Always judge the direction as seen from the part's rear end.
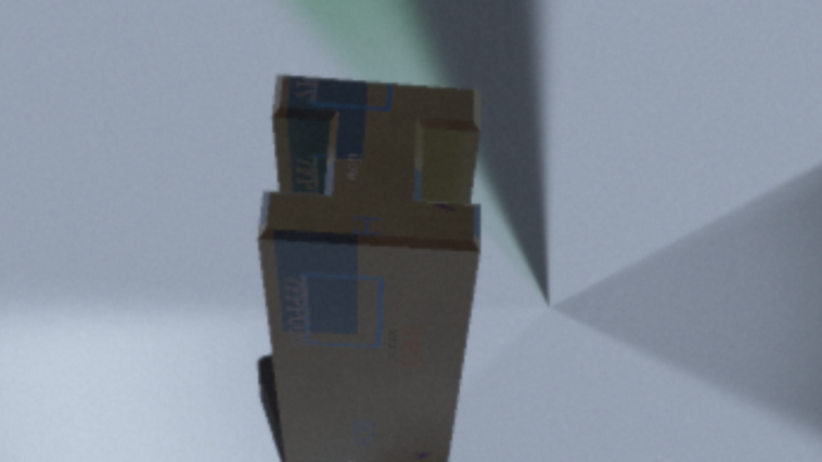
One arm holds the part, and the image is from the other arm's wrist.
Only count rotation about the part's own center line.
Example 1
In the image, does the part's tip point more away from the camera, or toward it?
toward

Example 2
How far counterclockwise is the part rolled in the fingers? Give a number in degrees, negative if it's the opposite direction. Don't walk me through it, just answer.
21
